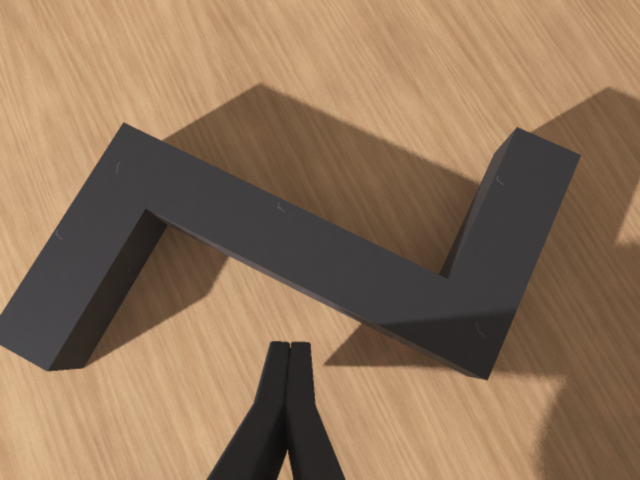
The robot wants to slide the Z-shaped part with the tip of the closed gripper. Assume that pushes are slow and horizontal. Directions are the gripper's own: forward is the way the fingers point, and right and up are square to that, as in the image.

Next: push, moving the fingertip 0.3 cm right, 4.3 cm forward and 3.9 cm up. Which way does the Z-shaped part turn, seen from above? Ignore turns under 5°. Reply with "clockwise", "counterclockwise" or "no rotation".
counterclockwise

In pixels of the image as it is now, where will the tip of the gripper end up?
(305, 181)

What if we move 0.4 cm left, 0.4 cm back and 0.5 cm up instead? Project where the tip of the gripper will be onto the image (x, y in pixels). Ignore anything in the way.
(276, 368)

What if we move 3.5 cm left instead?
(173, 366)
